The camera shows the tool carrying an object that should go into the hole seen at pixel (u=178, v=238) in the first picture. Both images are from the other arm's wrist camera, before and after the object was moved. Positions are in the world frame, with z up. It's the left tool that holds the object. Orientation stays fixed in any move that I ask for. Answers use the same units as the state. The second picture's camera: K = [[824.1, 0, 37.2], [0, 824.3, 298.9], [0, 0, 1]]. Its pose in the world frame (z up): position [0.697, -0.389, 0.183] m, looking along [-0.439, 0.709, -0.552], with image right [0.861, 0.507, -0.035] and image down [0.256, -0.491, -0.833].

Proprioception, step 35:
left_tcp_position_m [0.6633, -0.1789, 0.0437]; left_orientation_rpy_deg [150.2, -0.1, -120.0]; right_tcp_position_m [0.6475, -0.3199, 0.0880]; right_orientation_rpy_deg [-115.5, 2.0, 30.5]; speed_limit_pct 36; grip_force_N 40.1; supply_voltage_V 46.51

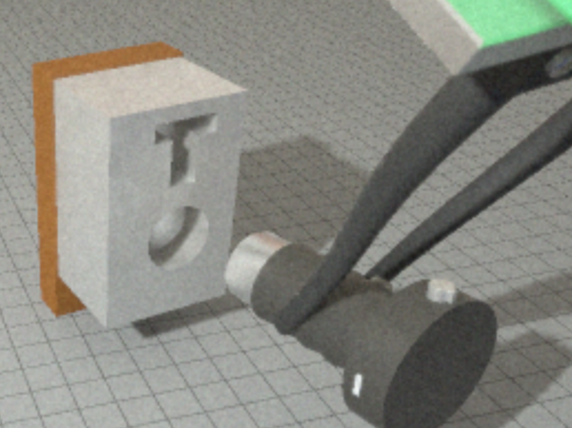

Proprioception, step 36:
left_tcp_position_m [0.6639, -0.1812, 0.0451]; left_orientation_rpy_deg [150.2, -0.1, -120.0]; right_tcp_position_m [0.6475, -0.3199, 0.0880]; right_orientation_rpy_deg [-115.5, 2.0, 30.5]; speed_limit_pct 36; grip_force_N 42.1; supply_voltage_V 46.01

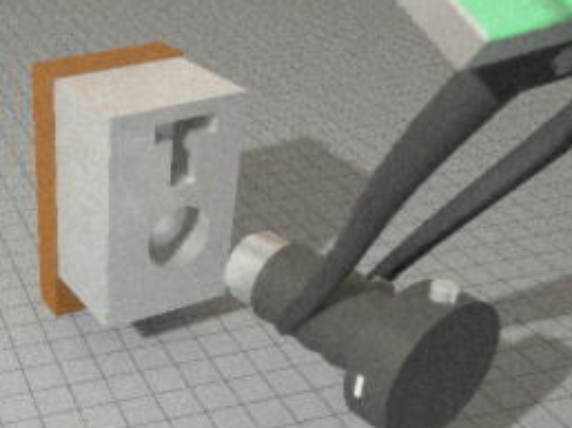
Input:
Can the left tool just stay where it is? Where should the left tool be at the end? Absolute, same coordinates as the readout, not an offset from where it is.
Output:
[0.6639, -0.1812, 0.0451]
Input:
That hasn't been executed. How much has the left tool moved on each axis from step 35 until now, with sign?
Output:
[0.0006, -0.0023, 0.0014]
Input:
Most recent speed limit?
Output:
36%
